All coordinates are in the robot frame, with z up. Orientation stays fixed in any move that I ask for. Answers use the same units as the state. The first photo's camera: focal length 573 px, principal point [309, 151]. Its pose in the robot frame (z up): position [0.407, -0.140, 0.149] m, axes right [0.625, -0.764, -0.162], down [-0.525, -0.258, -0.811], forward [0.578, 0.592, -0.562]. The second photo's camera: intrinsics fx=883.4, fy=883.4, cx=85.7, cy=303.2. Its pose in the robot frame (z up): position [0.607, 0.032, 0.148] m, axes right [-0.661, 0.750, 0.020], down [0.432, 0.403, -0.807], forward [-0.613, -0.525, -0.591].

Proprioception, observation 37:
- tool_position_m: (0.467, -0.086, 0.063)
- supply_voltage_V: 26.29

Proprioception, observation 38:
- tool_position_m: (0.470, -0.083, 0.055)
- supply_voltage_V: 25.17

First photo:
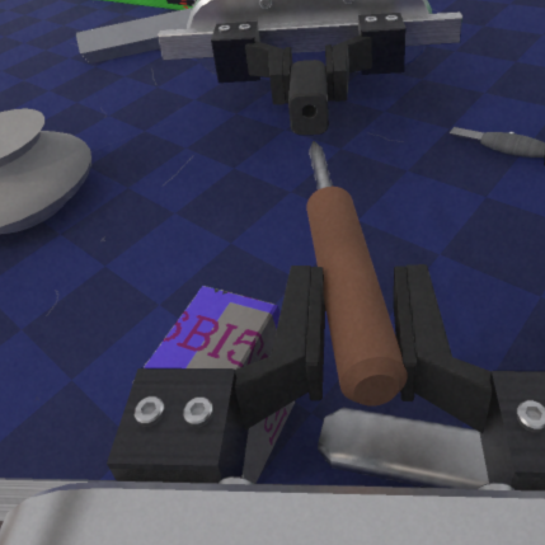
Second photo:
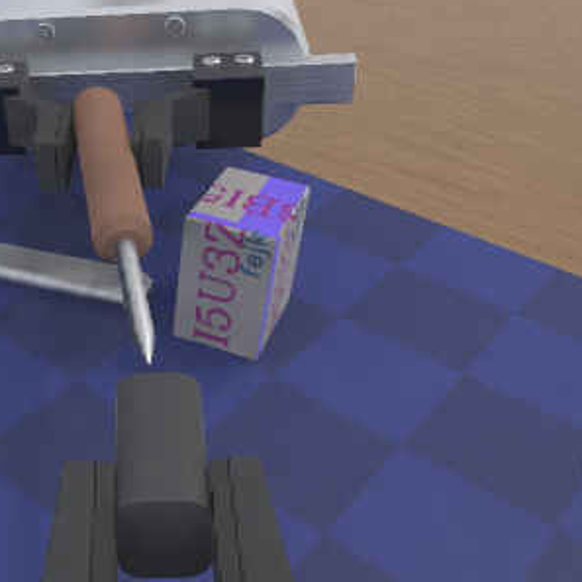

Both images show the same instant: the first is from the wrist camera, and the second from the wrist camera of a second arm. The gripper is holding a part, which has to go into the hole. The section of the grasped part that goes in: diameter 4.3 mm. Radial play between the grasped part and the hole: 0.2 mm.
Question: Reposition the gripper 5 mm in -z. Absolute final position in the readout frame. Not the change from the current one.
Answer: (0.470, -0.083, 0.050)
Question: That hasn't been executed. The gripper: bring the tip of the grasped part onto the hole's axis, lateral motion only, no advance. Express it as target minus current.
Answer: (0.000, 0.001, 0.003)
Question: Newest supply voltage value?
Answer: 25.17 V
